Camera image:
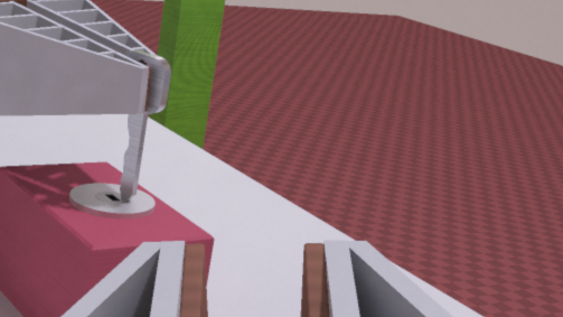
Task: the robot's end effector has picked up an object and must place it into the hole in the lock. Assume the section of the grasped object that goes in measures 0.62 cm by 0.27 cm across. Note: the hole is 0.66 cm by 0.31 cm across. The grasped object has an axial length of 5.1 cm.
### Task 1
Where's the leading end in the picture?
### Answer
(125, 200)
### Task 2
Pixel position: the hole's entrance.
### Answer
(112, 197)
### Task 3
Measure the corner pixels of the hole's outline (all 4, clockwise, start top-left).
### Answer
(104, 194), (112, 194), (121, 200), (113, 201)
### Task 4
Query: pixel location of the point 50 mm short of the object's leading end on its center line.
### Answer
(146, 55)
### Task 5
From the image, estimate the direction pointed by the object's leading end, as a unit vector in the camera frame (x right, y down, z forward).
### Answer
[-0.16, 0.89, 0.42]
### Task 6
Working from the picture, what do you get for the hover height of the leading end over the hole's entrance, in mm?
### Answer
0 mm
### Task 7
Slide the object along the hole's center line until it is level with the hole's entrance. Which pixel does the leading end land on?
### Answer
(125, 200)
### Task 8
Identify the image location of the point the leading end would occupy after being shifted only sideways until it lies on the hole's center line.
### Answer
(112, 197)
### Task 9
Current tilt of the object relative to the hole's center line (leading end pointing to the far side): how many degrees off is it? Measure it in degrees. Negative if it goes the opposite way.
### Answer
1
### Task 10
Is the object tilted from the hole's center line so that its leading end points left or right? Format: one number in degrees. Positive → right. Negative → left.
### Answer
-1
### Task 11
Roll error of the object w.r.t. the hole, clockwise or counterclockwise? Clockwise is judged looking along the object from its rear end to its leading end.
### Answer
counterclockwise
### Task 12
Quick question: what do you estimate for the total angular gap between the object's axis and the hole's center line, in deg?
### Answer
1°
